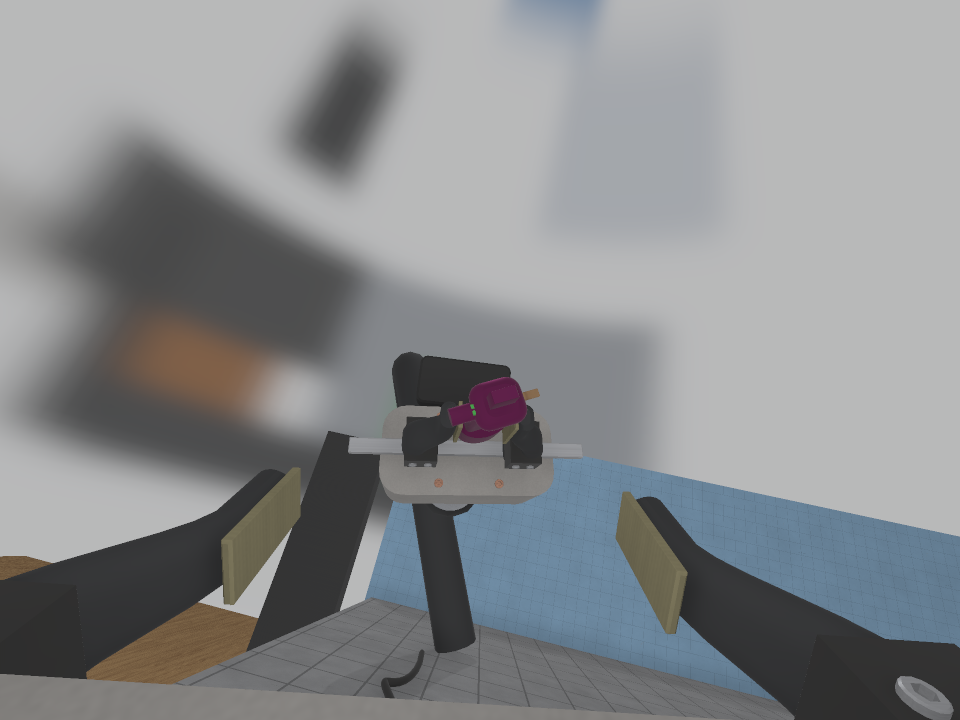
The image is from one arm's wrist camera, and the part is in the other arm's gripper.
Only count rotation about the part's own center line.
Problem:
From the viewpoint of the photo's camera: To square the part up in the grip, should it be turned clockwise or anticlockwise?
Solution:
clockwise

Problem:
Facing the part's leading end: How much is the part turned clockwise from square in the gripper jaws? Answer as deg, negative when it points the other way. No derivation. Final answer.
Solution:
-18

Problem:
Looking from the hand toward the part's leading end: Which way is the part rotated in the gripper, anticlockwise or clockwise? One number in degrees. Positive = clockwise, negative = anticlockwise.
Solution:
18
